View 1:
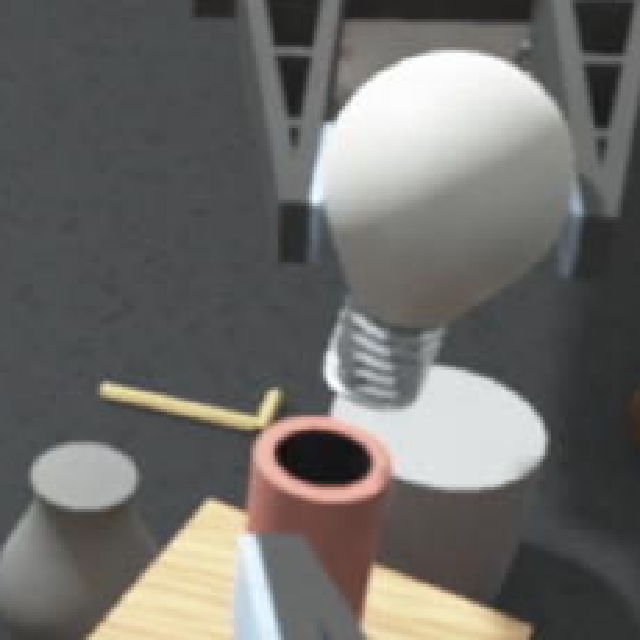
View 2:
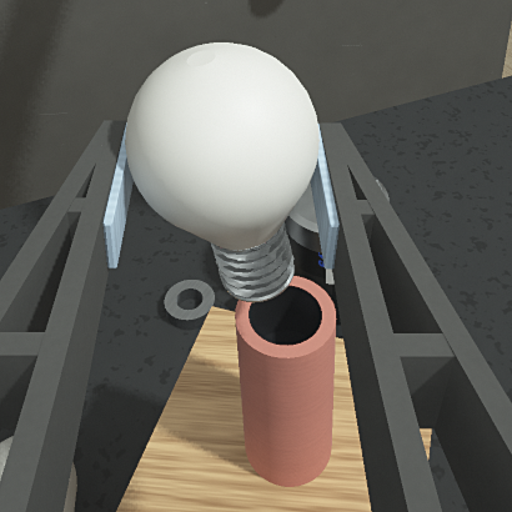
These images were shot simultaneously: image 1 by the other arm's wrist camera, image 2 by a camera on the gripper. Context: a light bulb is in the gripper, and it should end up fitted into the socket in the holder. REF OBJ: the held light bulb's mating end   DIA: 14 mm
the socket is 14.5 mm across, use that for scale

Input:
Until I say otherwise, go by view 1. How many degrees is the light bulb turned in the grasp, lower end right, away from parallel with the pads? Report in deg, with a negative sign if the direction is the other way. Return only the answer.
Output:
-13
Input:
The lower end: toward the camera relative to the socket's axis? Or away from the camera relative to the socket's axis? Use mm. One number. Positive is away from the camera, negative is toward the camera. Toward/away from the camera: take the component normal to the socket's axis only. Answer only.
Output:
1.6
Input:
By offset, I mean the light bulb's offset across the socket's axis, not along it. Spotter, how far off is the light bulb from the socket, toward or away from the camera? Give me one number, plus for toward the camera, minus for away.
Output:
-1.6 mm
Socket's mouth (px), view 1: [323, 457]
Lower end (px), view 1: [370, 383]
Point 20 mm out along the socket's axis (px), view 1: [341, 341]
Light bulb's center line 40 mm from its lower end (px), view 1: [466, 121]
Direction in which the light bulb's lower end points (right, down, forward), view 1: [-0.16, 0.79, 0.59]
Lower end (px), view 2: [258, 273]
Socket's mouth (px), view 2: [285, 313]
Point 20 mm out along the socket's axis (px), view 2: [283, 238]
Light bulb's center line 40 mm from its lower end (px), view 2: [211, 98]
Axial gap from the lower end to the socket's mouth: 12.9 mm
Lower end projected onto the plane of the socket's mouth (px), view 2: [261, 320]
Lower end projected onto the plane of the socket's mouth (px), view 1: [357, 456]
